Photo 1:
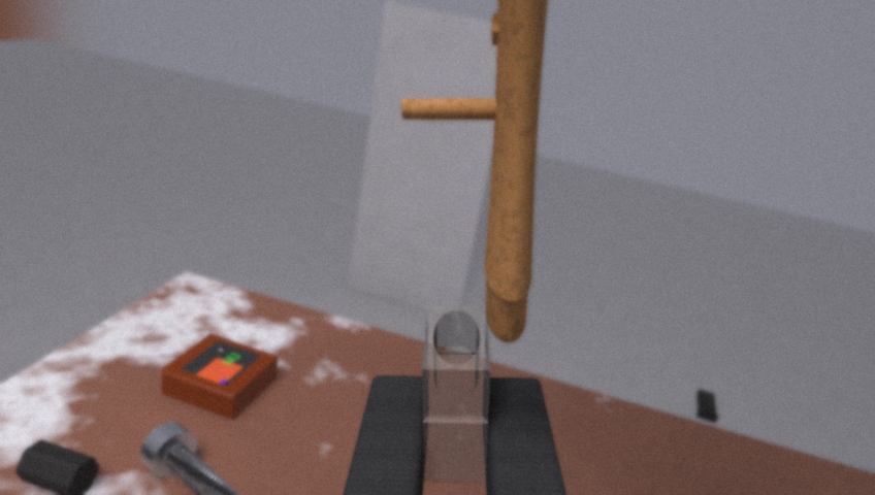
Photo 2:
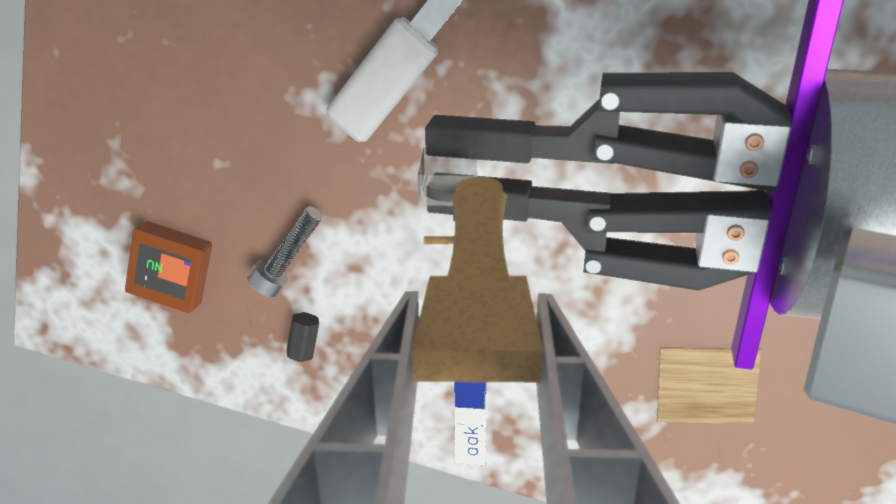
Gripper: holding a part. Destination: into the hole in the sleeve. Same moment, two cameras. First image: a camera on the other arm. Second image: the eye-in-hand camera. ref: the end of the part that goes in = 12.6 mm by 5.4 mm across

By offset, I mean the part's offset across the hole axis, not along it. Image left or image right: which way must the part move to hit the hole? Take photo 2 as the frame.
Image left

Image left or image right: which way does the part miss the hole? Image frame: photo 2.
Image right

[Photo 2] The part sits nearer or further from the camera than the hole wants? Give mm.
Nearer, 7 mm.
